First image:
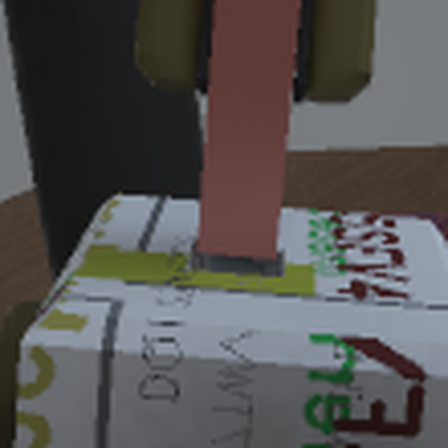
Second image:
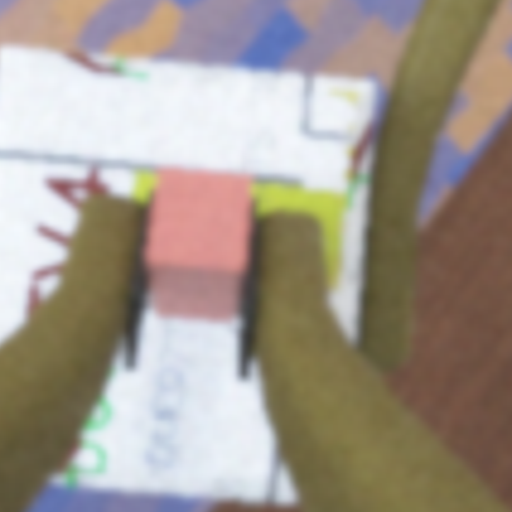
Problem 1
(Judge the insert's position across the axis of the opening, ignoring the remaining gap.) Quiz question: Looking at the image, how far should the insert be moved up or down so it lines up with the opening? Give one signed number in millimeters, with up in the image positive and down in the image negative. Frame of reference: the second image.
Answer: +1.4 mm
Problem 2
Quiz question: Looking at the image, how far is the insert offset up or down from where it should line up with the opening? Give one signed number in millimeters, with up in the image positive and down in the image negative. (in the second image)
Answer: -1.4 mm
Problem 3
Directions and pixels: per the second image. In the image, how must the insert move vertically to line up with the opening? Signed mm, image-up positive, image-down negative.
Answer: +1.4 mm
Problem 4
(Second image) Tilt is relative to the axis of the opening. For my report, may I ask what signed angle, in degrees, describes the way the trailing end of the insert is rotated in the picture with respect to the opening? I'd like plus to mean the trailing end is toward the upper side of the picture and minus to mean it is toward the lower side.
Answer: +11°
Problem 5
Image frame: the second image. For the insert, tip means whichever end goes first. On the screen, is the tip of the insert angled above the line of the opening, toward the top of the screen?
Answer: No
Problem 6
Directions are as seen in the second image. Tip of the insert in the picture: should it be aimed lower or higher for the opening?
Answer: higher
